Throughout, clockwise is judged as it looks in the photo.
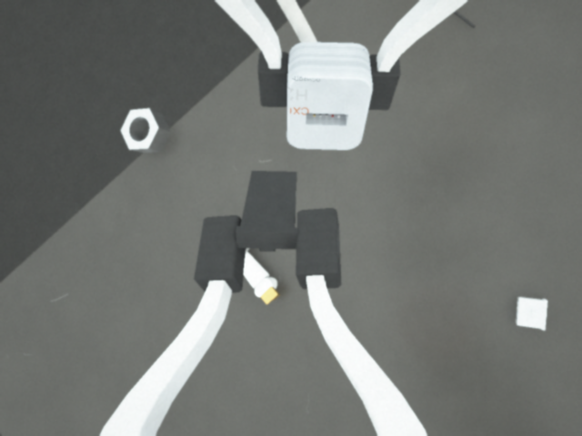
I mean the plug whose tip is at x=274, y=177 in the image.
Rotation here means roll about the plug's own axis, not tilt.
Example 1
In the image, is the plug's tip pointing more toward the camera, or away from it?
away

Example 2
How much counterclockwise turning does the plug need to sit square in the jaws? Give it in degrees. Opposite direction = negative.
9.3
